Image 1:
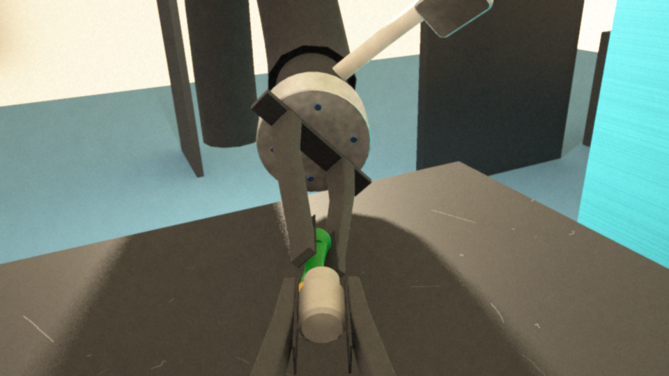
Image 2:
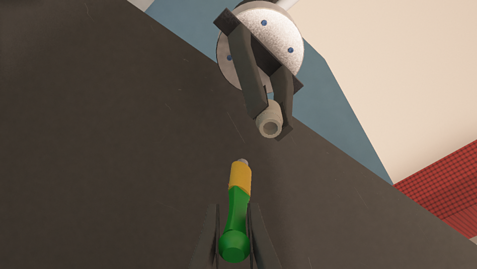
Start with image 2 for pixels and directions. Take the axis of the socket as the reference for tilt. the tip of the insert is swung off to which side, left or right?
right

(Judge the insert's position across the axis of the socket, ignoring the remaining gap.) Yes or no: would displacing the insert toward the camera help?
Yes

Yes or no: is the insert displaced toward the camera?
No

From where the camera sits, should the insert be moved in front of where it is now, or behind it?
in front

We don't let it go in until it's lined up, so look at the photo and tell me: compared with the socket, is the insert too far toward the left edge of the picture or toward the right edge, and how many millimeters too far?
Toward the left edge, 17.9 mm
